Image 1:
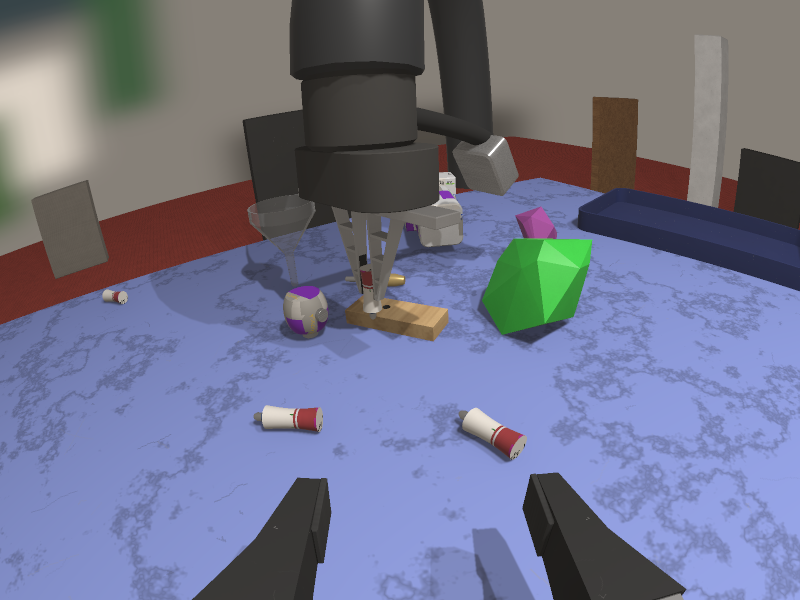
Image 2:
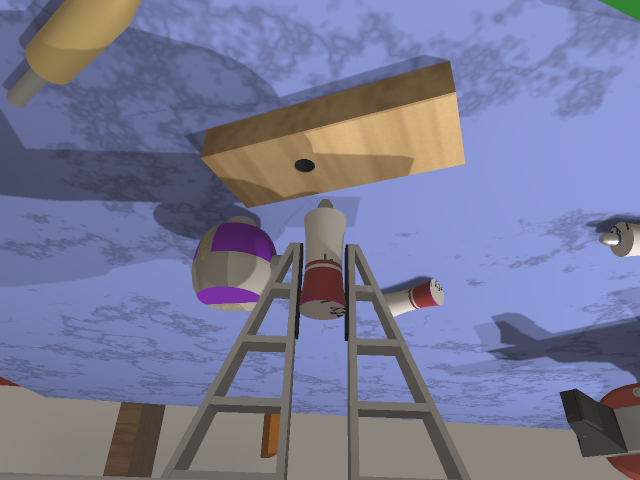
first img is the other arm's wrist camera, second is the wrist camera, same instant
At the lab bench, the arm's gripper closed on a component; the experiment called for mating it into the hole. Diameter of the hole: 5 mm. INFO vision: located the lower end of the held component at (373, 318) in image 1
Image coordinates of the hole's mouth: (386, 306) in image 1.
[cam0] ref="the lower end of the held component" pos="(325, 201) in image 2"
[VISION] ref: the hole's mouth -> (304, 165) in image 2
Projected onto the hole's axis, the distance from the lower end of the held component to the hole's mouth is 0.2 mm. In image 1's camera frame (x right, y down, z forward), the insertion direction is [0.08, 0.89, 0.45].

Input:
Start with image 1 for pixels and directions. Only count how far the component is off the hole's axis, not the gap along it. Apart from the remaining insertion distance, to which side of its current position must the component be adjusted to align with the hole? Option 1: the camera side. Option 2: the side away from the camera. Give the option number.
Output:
2

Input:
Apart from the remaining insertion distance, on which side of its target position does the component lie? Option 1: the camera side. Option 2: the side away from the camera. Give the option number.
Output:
1

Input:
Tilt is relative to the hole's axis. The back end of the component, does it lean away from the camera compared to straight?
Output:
Yes

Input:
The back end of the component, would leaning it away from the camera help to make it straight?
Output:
No

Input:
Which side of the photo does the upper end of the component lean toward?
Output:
The right.

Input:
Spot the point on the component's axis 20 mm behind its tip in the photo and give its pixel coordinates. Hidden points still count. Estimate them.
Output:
(371, 289)

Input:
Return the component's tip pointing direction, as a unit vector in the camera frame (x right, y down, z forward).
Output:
[0.04, 0.91, 0.42]

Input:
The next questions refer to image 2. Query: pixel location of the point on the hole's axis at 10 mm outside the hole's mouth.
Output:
(302, 197)

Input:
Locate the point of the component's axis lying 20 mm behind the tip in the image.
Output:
(323, 261)

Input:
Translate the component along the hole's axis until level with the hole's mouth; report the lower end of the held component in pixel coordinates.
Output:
(325, 201)

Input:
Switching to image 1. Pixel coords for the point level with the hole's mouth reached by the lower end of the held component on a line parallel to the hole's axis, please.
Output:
(373, 318)

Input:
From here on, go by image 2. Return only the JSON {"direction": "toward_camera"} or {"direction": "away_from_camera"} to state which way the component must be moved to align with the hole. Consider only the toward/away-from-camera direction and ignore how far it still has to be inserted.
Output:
{"direction": "toward_camera"}

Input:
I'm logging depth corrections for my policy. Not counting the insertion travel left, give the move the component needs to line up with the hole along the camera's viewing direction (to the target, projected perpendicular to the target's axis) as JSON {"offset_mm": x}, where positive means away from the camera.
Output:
{"offset_mm": -15.2}
